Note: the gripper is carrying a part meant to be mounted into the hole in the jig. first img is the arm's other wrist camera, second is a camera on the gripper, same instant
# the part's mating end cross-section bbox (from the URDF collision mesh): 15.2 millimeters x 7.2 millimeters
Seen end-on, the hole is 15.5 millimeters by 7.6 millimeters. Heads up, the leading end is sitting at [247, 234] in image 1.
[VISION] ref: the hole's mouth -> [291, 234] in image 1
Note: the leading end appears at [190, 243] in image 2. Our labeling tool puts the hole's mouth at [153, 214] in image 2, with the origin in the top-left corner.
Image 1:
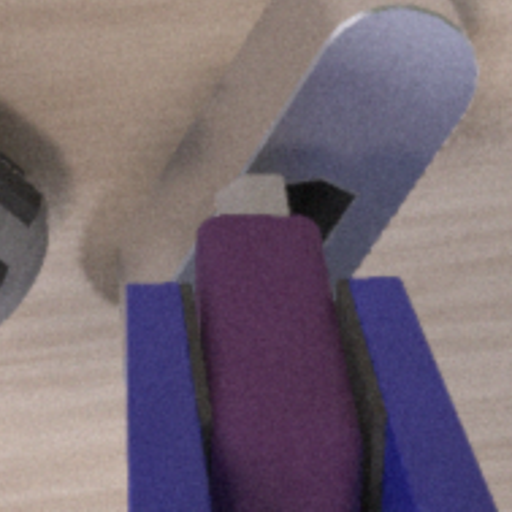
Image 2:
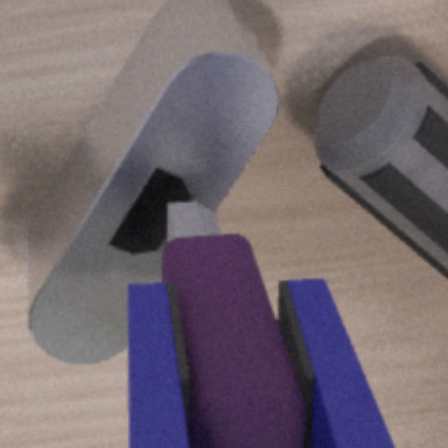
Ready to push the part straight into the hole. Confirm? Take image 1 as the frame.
No. Turn the part 29° clockwise, as seen from its back end. Move the part 5 mm to the right and 4 mm away from the viewer. Then guide it straight in.
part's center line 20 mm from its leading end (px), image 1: [263, 360]
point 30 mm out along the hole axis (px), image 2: [178, 358]
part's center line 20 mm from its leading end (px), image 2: [216, 339]
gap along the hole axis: 4 mm
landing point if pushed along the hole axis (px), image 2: [187, 228]
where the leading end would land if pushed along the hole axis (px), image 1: [244, 214]
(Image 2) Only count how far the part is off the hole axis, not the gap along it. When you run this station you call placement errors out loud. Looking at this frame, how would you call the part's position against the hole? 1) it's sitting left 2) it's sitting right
2
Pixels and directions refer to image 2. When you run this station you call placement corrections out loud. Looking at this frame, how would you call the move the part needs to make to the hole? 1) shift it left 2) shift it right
1
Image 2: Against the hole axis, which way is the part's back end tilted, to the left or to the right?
right
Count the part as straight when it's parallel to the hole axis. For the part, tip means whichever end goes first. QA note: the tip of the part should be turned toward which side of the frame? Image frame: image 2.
Right
